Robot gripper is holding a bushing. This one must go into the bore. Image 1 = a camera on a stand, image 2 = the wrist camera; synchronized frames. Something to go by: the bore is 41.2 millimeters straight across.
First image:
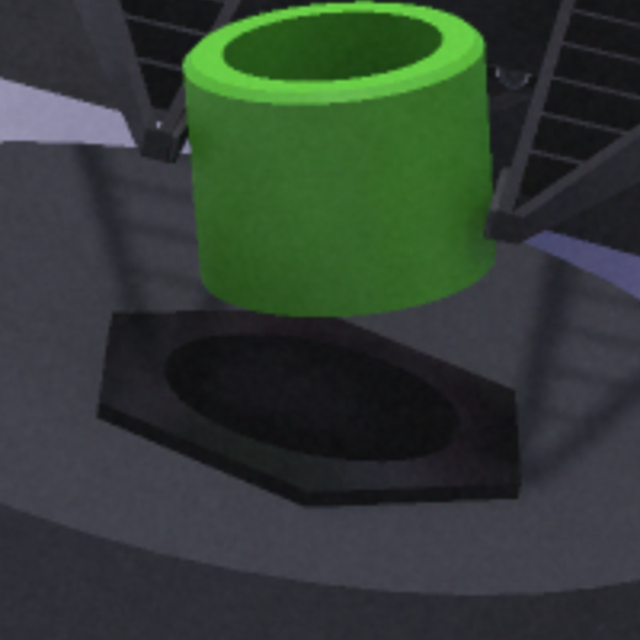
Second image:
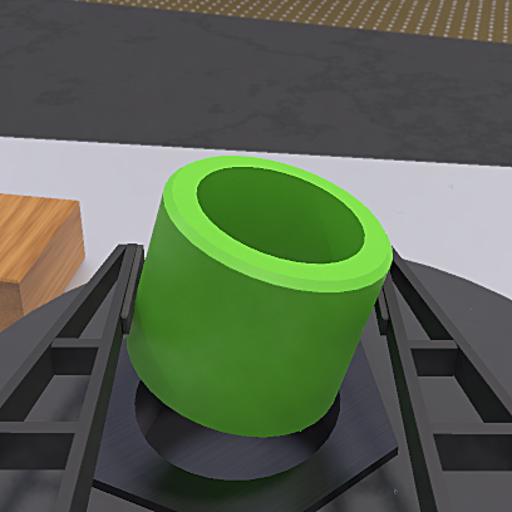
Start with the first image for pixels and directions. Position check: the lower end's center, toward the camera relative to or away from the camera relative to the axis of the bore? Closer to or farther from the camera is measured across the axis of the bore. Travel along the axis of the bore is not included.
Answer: away
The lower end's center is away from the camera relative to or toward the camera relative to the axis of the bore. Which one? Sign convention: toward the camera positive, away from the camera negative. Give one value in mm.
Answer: -6.7
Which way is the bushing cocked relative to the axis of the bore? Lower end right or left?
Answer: right
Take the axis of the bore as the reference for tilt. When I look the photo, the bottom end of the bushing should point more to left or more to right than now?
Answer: left
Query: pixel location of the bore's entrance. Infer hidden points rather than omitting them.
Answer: (312, 396)
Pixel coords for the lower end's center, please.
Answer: (347, 263)
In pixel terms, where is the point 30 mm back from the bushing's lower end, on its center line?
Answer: (332, 49)
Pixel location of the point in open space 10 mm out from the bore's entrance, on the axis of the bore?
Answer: (327, 328)
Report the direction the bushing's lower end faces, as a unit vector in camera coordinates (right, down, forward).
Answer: [0.09, 0.89, 0.45]
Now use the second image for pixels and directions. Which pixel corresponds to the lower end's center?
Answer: (234, 350)
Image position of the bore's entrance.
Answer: (237, 394)
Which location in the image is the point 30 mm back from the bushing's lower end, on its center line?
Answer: (280, 213)
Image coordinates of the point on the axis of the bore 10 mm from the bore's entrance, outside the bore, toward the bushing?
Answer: (237, 355)
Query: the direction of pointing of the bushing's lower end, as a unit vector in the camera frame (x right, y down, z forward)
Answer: [-0.27, 0.88, 0.39]
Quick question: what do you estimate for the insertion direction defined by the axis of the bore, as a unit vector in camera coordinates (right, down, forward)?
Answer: [-0.01, 0.90, 0.43]
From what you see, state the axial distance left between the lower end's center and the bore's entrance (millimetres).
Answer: 17.2 mm
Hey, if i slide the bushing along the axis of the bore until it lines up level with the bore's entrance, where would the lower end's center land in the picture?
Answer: (235, 419)
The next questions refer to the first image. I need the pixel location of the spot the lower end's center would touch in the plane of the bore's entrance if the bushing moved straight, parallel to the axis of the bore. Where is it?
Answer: (321, 379)
